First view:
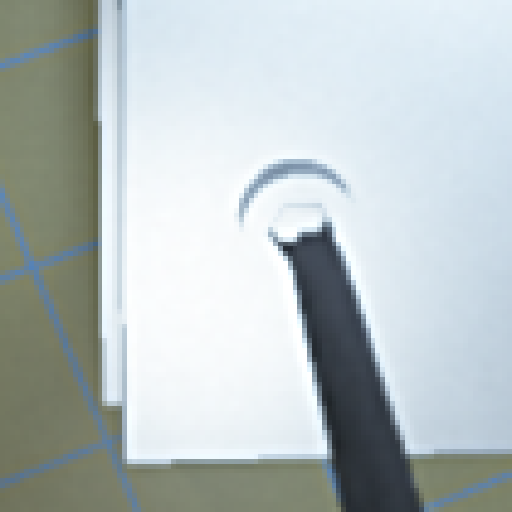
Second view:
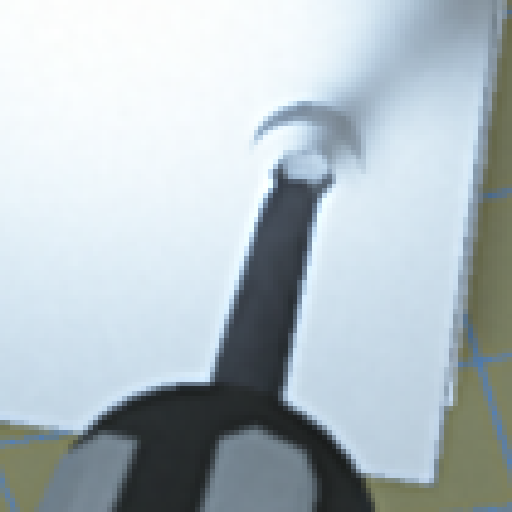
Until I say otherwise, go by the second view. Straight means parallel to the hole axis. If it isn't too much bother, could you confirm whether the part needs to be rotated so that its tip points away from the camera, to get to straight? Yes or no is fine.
No
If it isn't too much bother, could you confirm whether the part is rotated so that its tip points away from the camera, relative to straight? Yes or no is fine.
Yes
